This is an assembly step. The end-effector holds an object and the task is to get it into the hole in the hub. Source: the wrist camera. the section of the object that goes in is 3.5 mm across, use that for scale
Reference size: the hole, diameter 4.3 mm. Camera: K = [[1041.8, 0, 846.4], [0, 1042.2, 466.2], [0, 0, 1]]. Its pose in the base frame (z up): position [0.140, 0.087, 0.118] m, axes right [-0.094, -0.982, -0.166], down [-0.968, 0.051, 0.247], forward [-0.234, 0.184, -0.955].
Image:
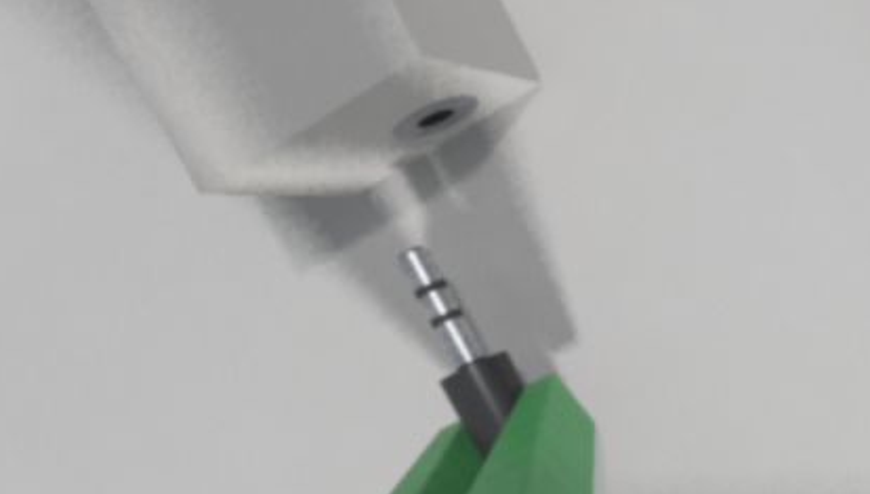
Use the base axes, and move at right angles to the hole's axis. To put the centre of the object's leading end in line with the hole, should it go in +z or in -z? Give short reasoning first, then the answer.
Move right ≈ 9.0 mm, along [0.31, -0.82, -0.47]
Move away from the camera ≈ -1.8 mm, along [-0.17, 0.44, -0.88]
z: 9.0 × -0.47 + -1.8 × -0.88 = -2.6 mm
=> -z
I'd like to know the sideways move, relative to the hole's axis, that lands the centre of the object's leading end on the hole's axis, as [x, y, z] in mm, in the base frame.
[3.1, -8.2, -2.7]
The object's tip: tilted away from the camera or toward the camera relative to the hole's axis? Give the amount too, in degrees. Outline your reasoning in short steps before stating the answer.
If it were straight, the object would be seen about 79° from end-on
It's seen about 79° from end-on
Its back end leans 79 - 79 = 0°
=> 0°
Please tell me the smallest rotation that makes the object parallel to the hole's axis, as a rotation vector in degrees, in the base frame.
[0, 0, 0]
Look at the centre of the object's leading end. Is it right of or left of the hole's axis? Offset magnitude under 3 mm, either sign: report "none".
Left
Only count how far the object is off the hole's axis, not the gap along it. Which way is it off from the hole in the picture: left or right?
Left
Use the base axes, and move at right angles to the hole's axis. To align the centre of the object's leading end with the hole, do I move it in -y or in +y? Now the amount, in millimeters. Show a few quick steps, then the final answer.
Move right ≈ 9.0 mm, along [0.31, -0.82, -0.47]
Move away from the camera ≈ -1.8 mm, along [-0.17, 0.44, -0.88]
y: 9.0 × -0.82 + -1.8 × 0.44 = -8.2 mm
=> 8.2 mm -y
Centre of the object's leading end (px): (410, 250)
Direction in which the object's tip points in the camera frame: [-0.44, -0.89, -0.15]
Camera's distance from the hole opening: 12.6 cm
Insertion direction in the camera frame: [-0.44, -0.89, -0.15]
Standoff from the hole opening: 11.2 mm
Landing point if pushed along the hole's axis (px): (357, 155)
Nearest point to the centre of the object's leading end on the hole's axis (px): (486, 214)
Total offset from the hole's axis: 9.2 mm
